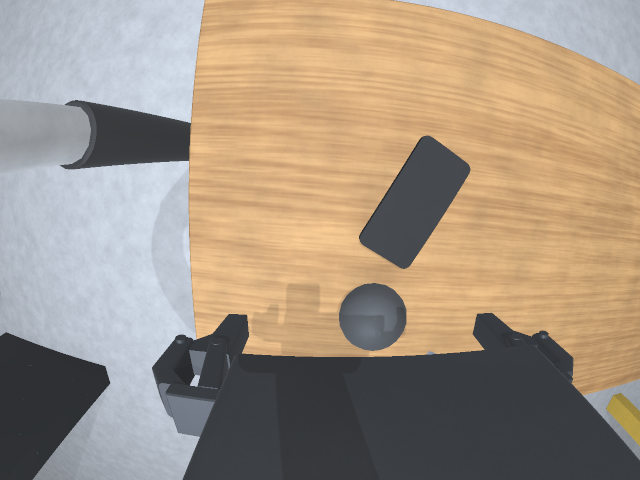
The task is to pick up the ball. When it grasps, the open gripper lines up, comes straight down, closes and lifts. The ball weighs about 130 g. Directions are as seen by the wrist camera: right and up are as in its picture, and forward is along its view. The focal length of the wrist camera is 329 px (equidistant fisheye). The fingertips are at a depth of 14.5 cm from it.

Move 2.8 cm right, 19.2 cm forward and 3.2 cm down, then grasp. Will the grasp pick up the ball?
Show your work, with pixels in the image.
Open fingertips: (314, 309) and (416, 308)
Their height above the table: 4.4 cm
Way in: clear.
The fingers overlap it by 2.8 cm from their tips.
Width at the pads: 6.8 cm
Once gripped, the pads press on it about 15° from head-on.
Weight: about 130 g
Center of mass: (372, 316), 1.3 cm horizontally from the middle of where it's gripped
The pads can hold that.
Answer: Yes.

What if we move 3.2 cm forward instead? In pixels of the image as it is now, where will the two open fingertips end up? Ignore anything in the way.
(260, 311) and (450, 311)

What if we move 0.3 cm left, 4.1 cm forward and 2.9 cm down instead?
(259, 354) and (437, 353)

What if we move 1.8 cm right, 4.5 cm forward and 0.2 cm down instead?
(293, 310) and (467, 308)

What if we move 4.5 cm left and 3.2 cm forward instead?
(185, 307) and (373, 314)
